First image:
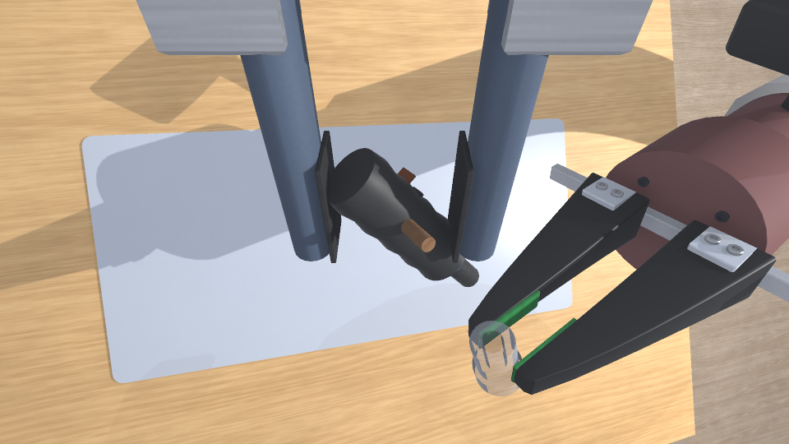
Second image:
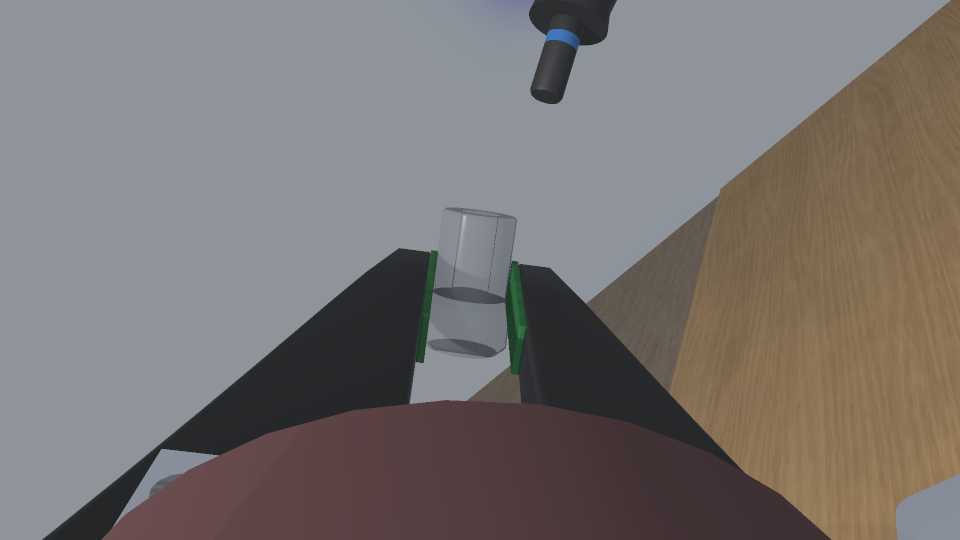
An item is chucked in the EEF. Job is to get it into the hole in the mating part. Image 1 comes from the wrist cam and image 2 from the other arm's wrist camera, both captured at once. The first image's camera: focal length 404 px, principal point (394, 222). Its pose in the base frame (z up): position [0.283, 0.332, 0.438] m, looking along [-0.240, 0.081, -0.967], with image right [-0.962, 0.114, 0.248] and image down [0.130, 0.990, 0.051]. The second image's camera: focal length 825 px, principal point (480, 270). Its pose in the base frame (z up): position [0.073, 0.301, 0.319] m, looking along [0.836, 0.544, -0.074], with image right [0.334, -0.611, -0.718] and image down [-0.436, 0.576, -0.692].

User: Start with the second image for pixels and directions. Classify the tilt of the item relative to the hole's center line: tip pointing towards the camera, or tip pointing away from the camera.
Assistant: Towards
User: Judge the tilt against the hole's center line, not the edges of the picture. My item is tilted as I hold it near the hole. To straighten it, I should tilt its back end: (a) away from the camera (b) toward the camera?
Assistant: b
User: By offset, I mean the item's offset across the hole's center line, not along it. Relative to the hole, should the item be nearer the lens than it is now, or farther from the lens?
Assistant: Farther
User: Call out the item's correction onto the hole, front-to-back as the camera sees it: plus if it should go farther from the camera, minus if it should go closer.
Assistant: +2.8 mm
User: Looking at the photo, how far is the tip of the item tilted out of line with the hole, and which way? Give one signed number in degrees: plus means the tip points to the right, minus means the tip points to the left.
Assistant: -8.9°
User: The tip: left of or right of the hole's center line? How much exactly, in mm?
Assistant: Right, 9.8 mm
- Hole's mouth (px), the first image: (492, 341)
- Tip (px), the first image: (470, 278)
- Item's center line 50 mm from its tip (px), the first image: (367, 191)
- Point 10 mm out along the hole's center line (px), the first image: (489, 327)
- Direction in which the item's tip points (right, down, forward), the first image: [0.60, 0.50, 0.62]
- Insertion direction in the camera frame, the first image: [0.27, 0.65, 0.71]
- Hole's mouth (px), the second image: (480, 212)
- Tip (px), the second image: (545, 96)
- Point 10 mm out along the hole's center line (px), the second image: (487, 165)
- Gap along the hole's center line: 25.2 mm
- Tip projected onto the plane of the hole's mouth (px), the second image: (527, 220)
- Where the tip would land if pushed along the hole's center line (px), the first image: (479, 316)
